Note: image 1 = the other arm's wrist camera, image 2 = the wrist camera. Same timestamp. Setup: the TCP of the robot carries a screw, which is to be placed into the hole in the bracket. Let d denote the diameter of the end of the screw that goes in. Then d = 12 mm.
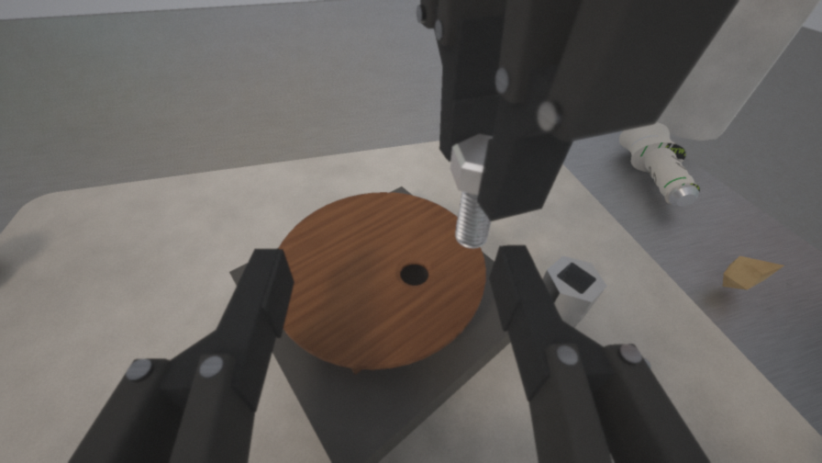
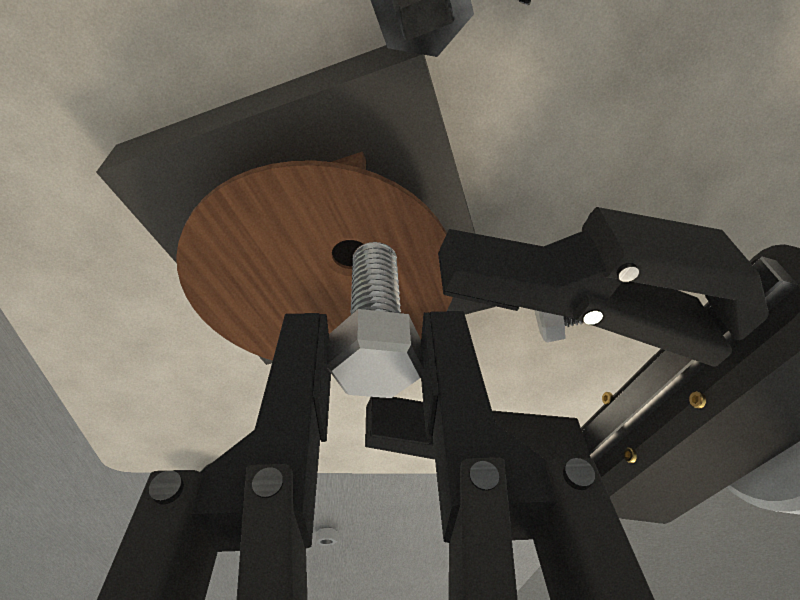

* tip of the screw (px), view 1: (470, 237)
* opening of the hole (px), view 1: (414, 271)
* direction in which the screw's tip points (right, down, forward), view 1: [-0.01, 0.69, 0.72]
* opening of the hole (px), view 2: (350, 257)
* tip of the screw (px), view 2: (374, 258)
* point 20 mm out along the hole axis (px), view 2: (348, 301)
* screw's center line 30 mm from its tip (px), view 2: (376, 347)
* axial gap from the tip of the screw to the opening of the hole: 22.8 mm
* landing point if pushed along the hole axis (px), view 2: (374, 207)
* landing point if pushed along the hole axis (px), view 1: (463, 273)
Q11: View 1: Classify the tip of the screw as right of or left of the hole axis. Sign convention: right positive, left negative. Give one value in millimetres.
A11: 20.7
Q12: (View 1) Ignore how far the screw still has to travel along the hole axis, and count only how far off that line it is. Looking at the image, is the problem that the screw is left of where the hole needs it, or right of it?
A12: It's right of it.
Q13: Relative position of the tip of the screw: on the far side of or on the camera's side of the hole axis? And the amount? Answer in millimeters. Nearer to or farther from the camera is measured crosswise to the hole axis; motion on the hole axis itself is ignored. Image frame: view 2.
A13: camera's side, 19.6 mm
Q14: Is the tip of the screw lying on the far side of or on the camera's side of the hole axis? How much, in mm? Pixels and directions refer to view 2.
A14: camera's side, 19.6 mm
